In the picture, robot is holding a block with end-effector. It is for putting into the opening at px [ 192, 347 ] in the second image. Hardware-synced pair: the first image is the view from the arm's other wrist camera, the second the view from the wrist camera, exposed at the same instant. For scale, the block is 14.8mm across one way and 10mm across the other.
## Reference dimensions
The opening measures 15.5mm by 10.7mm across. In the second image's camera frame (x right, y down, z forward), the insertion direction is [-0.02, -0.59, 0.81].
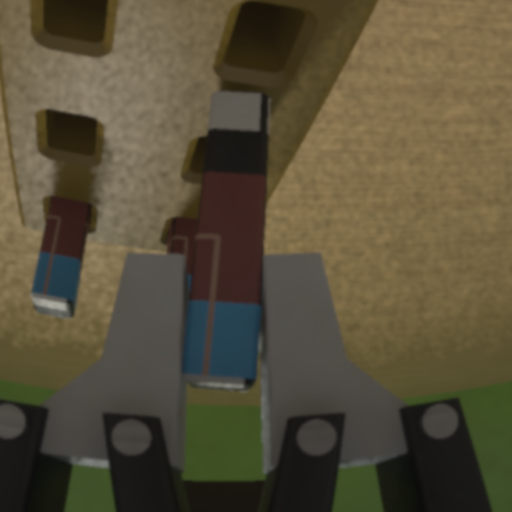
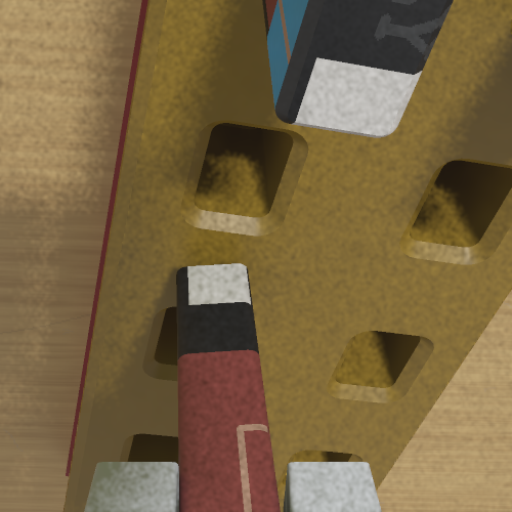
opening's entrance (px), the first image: (263, 46)
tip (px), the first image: (240, 112)
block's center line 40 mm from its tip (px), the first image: (222, 337)
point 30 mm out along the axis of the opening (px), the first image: (269, 212)
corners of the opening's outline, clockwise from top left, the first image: (242, 6), (309, 18), (281, 82), (221, 72)
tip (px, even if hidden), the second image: (212, 299)
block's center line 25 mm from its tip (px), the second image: (224, 459)
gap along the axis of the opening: 2 mm
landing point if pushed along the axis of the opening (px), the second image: (212, 287)
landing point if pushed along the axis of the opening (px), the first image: (240, 102)
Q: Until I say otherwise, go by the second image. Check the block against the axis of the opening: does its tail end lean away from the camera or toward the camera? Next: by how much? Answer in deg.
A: toward, 6 degrees
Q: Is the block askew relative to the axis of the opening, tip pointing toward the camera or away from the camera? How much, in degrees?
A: away, 6 degrees
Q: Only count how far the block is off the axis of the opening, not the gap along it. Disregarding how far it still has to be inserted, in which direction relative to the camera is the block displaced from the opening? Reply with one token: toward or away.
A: toward
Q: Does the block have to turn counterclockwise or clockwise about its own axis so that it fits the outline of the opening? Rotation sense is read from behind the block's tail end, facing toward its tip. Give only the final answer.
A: clockwise
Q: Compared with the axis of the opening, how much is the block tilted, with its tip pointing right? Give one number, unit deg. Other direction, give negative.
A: -3
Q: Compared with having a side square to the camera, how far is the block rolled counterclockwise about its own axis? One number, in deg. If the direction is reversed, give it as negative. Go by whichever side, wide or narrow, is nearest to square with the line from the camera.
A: -2
